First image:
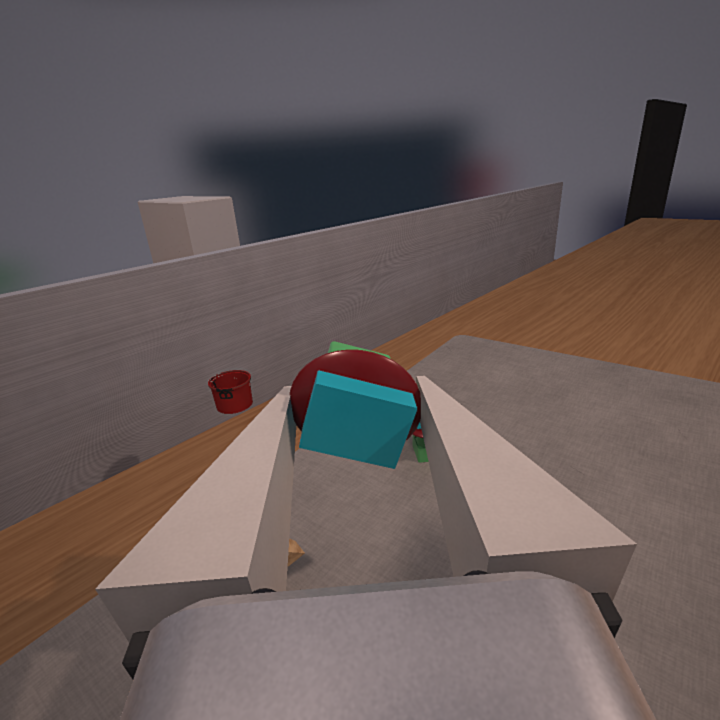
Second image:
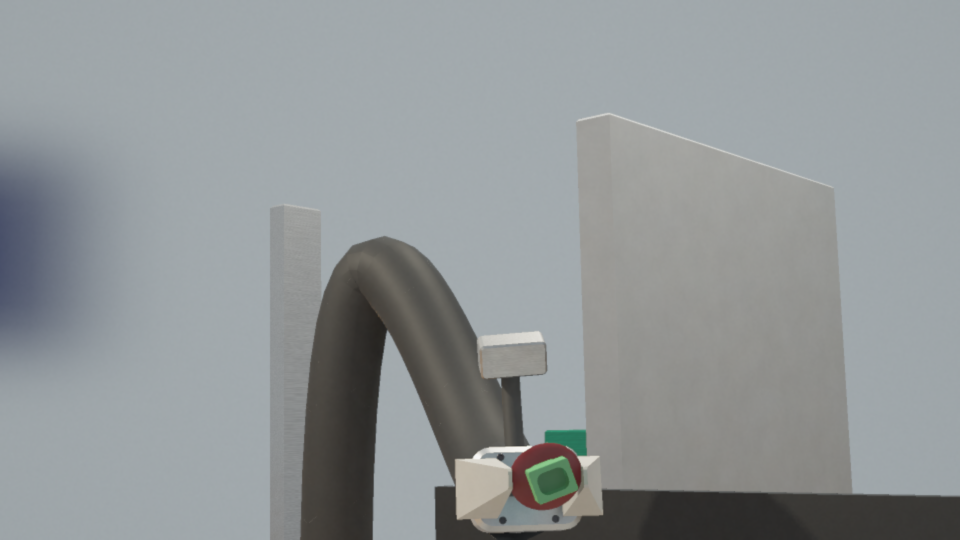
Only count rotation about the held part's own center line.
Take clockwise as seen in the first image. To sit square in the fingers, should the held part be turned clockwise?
No
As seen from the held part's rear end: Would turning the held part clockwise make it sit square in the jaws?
No
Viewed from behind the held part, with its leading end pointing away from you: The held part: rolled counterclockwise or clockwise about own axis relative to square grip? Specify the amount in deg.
Clockwise, 19.4°
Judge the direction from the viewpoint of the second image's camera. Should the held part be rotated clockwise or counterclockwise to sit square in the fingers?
Clockwise
